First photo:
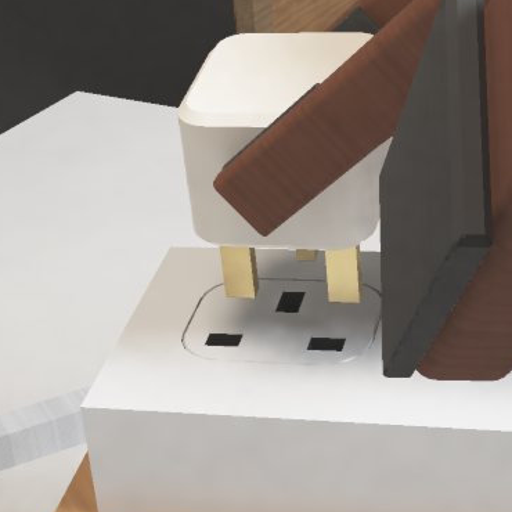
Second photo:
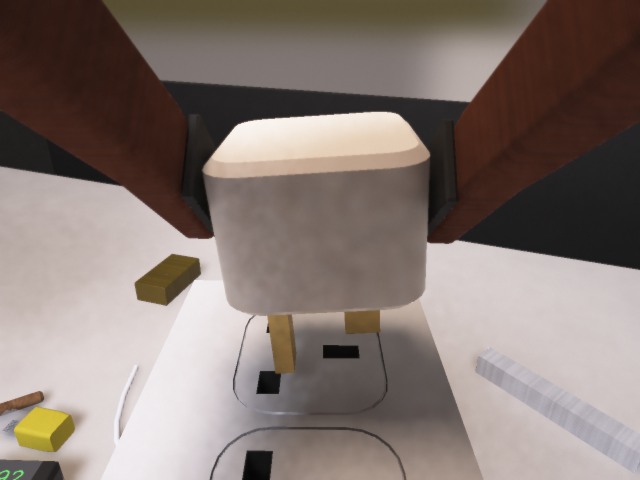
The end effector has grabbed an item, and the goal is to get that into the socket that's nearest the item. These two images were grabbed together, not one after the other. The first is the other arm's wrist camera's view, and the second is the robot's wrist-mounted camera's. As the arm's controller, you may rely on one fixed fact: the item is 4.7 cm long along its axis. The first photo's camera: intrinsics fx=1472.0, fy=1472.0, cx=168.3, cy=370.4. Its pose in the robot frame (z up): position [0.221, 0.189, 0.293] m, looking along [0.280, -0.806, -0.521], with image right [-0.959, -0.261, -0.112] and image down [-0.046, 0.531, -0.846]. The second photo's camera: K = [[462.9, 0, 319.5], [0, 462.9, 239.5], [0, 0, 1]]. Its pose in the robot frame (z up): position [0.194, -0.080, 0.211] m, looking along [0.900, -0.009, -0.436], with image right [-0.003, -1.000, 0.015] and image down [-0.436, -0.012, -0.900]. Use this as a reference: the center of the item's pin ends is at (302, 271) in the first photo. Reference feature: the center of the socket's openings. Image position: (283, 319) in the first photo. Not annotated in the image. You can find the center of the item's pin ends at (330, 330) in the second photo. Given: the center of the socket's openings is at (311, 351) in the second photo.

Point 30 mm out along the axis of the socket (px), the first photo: (273, 192)
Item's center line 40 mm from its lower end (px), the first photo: (287, 101)
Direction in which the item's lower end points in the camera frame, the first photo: [0.13, 0.80, 0.59]
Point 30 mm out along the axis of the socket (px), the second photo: (311, 244)
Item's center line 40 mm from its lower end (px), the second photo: (318, 166)
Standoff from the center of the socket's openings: 0.009 m
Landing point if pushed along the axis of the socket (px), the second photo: (329, 362)
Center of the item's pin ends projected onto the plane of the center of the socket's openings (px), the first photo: (305, 309)

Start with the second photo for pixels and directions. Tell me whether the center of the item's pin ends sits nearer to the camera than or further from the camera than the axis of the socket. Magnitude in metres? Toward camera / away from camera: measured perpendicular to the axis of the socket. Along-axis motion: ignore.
Nearer, 0.004 m

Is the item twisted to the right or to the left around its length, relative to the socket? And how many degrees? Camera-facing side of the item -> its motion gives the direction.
Left, 1°

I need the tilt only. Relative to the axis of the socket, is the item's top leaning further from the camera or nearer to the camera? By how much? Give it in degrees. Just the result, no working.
0°

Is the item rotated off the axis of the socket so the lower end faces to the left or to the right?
Right

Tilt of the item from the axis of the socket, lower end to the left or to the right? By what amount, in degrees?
Right, 5°

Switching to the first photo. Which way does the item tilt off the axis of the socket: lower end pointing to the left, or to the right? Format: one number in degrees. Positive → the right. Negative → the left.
+1
